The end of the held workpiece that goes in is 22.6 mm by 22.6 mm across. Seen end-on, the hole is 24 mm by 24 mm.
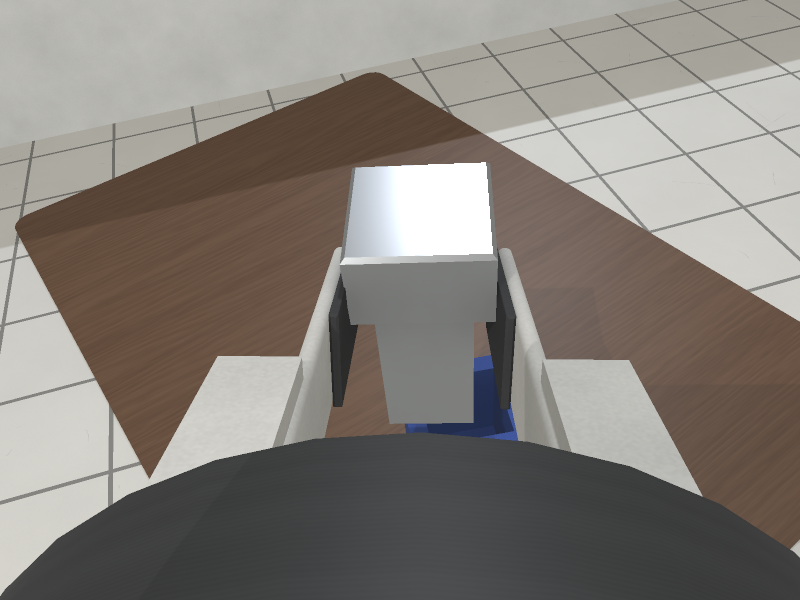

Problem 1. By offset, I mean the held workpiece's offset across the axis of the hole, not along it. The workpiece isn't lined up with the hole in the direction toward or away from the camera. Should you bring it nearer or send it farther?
Farther

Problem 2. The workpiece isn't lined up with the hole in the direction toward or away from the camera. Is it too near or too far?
Too near

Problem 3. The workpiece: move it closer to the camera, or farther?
Farther

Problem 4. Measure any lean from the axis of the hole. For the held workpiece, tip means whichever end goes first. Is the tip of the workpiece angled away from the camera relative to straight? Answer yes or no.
yes

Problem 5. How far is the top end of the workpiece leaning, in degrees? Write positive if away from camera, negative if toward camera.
-3.0°

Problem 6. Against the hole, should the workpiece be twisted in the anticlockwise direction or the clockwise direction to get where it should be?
anticlockwise

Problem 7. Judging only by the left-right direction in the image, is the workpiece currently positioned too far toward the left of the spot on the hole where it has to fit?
Yes

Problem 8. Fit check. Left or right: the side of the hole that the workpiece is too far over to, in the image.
Left

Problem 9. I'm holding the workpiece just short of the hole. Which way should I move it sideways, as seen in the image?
Right.
